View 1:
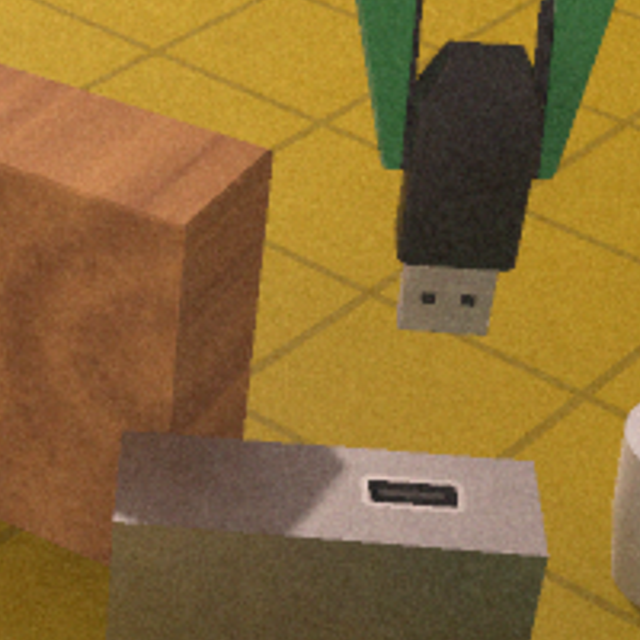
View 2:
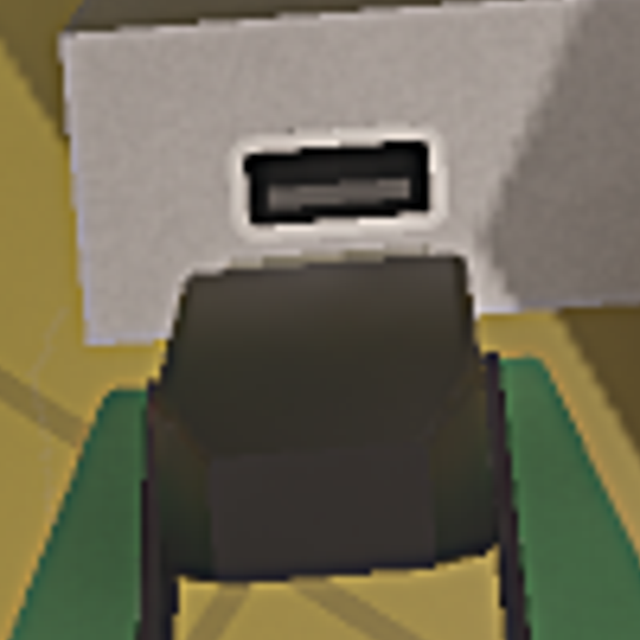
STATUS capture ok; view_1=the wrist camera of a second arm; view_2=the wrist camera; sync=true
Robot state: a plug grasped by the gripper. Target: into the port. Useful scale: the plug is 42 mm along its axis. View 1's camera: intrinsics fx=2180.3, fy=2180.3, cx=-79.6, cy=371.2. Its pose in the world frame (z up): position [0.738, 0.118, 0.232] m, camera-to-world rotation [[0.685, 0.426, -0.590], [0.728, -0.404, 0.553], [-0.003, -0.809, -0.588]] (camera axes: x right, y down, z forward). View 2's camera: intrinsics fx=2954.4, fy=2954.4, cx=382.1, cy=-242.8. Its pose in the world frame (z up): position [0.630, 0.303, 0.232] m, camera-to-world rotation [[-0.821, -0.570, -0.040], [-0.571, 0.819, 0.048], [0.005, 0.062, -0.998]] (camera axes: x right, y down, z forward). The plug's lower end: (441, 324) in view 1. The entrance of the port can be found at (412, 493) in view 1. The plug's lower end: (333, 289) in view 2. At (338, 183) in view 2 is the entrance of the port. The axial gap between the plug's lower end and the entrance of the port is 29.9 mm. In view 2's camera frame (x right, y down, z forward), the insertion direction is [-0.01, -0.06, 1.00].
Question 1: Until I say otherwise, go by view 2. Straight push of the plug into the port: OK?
Yes. It's lined up and straight, so slide it straight in.

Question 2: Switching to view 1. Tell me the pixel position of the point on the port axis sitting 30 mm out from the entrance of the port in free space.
(441, 323)

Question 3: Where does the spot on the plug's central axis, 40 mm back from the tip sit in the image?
(485, 64)

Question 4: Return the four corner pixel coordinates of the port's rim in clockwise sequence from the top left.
(368, 479), (456, 486), (458, 508), (369, 501)

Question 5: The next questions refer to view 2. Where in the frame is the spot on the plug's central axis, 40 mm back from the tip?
(322, 502)

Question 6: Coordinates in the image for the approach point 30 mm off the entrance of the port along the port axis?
(333, 288)

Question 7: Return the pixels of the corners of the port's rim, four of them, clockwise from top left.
(242, 153), (427, 138), (433, 213), (249, 227)

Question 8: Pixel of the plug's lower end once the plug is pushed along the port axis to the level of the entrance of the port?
(338, 183)

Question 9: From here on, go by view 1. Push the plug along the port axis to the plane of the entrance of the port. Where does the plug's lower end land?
(412, 493)

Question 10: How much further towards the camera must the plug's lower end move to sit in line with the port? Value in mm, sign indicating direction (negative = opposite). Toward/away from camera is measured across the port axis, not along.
0.0
